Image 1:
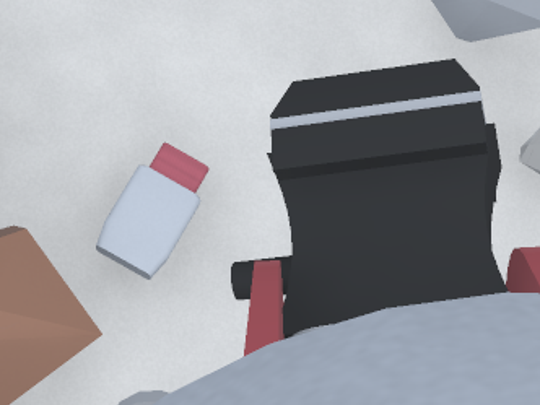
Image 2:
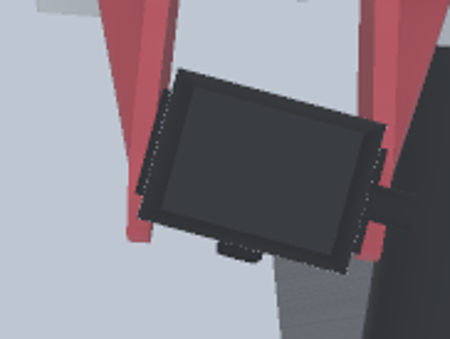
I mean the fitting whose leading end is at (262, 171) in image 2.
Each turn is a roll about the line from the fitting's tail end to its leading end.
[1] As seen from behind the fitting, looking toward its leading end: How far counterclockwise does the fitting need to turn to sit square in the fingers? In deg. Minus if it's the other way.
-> -11

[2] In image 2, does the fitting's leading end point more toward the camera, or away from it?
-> toward

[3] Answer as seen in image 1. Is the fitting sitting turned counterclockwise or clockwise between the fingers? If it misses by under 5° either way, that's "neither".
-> counterclockwise

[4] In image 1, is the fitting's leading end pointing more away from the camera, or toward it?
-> away
